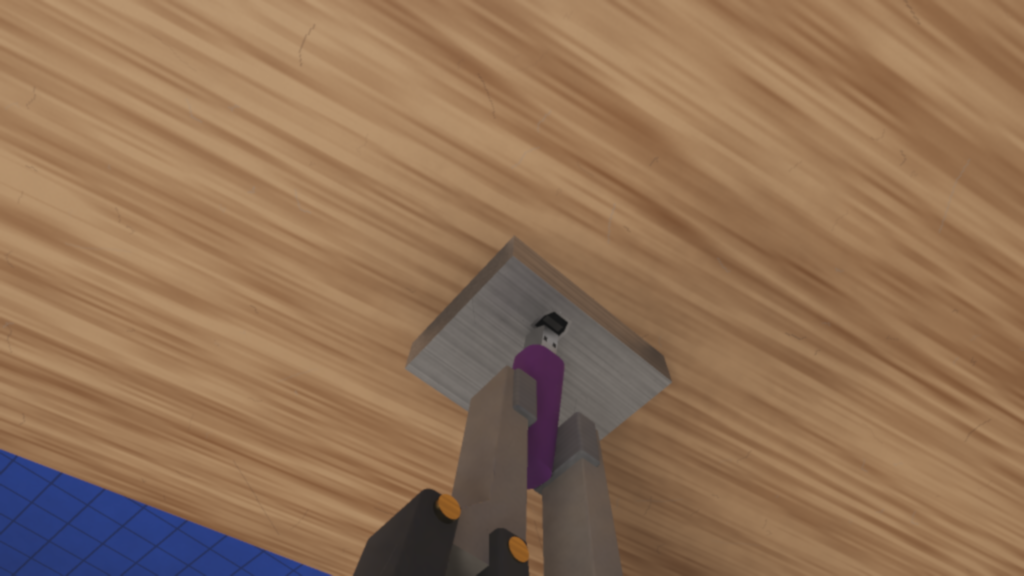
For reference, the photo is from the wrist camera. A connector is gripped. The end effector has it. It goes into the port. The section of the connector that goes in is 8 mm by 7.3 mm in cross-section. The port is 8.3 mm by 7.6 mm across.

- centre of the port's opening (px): (552, 324)
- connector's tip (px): (543, 336)
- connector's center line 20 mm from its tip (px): (536, 381)
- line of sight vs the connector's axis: 40°
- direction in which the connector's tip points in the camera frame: [0.14, -0.58, 0.80]
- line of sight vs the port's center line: 31°
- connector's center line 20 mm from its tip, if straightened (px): (544, 375)
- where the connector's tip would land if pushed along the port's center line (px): (543, 333)

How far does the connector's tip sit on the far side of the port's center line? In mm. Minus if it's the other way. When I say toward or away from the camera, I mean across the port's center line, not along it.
2.9

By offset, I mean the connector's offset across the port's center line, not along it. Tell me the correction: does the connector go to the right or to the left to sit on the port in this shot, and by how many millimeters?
To the right, 2.9 millimeters

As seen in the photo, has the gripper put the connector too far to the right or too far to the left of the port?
It has put it too far to the left.

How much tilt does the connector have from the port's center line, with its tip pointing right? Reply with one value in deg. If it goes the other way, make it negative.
7

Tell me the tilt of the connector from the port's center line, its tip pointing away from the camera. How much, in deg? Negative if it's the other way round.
-7
